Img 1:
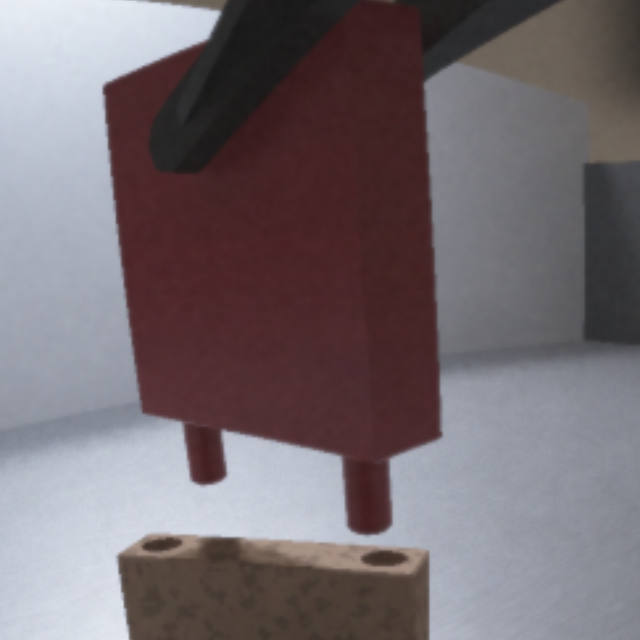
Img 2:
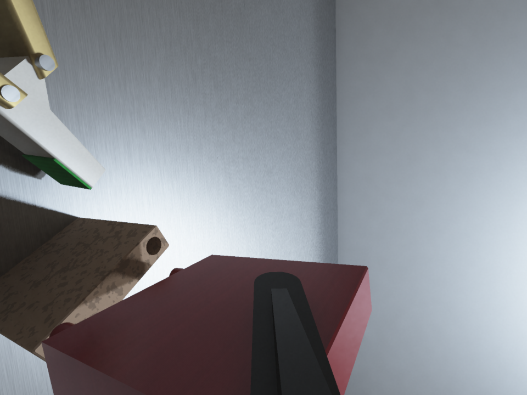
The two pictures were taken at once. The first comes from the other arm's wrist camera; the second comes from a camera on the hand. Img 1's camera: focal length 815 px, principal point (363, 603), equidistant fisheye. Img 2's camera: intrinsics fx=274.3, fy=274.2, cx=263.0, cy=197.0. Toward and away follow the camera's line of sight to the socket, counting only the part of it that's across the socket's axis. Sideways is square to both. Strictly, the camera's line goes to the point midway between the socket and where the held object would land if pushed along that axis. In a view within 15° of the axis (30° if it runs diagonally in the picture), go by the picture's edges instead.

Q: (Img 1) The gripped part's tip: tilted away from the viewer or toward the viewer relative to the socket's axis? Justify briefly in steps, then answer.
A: If it were straight, the gripped part would be seen about 74° from end-on
It's seen about 70° from end-on
Its back end leans 74 - 70 = 4° toward the viewer, so its tip points away from the viewer
=> away
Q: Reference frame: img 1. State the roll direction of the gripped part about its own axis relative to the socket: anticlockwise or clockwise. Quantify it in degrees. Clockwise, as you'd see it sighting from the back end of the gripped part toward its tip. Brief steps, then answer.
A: Across its tip, its midline runs from (265, 507) to (295, 495)
Matched to the socket, that would run from (273, 508) to (288, 494)
So it's rolled about 28° clockwise
=> 28° clockwise
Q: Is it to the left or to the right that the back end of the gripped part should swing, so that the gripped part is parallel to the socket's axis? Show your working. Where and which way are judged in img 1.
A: Tip at (281, 501)
50 mm back along its center line: (246, 156)
If it were straight, that would be at (262, 158)
The difference has a component of 15.8 px to the left
At about 7.4 px/mm, that's 15.8 / 7.4 = 2.1 mm
Its back end leans asin(2.1 / 50) = 2° that way, so its tip points to the right
=> right
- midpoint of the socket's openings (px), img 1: (267, 550)
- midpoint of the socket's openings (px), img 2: (116, 286)
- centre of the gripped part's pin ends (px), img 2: (128, 300)
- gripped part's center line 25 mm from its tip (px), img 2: (186, 313)
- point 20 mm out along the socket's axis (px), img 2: (159, 299)
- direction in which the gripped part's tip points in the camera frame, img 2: [-0.85, 0.05, 0.52]
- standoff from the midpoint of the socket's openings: 7.4 mm
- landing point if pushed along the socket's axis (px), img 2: (113, 295)
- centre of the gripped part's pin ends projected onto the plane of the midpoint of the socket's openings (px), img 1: (284, 548)
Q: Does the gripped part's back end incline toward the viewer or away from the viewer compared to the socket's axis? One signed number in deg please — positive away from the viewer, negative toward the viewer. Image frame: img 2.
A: -4
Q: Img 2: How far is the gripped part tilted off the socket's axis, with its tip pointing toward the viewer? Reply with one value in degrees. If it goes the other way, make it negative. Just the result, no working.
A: -4
